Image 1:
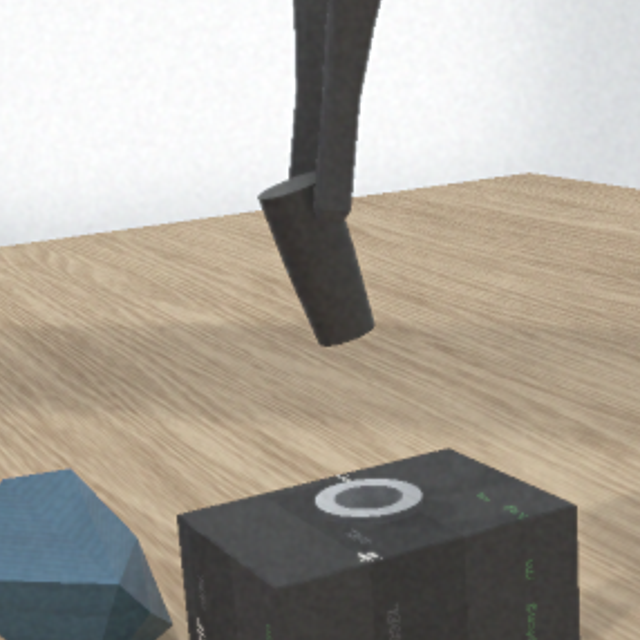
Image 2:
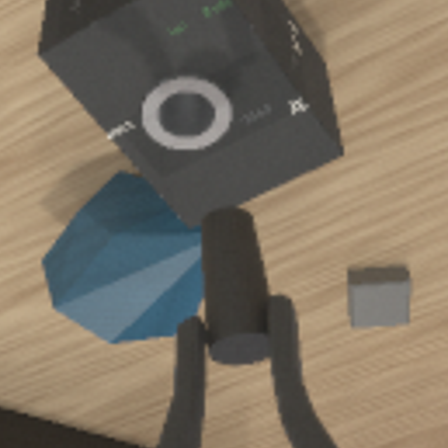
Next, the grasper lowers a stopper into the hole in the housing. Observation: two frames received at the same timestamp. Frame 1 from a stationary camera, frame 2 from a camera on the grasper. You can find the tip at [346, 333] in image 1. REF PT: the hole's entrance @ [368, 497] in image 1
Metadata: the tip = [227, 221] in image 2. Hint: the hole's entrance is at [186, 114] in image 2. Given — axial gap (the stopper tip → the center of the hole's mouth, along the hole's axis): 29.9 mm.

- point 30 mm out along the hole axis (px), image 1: [357, 322]
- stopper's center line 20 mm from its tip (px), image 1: [304, 214]
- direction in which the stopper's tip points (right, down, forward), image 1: [0.33, 0.89, 0.31]
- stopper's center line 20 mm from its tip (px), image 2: [240, 322]
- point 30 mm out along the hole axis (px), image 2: [188, 217]
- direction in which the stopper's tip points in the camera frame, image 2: [-0.08, -0.79, 0.61]
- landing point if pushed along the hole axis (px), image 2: [220, 119]
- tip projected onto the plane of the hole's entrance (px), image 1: [358, 512]
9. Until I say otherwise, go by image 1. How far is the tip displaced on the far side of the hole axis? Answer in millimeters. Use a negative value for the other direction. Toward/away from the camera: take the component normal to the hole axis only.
-6.7
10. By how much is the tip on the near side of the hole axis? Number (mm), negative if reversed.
6.7
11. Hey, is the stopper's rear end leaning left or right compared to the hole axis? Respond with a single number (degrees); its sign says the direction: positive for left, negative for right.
15
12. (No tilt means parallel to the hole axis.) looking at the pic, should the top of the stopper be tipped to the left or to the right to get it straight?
right
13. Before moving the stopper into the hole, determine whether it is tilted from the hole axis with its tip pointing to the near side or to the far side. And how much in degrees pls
far side, 3 deg
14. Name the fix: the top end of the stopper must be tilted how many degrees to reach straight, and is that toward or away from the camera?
3 degrees away from the camera
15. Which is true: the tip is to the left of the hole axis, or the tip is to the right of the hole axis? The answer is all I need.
left
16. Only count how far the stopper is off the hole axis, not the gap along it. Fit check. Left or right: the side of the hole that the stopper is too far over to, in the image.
Left
